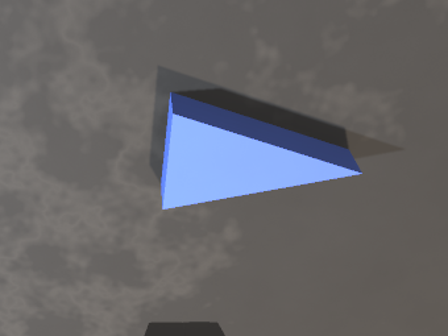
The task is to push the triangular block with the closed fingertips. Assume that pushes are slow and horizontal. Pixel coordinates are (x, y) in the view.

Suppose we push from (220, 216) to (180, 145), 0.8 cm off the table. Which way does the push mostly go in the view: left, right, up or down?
up

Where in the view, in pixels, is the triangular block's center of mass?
(229, 155)

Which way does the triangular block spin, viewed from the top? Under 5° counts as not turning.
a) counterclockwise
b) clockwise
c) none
b
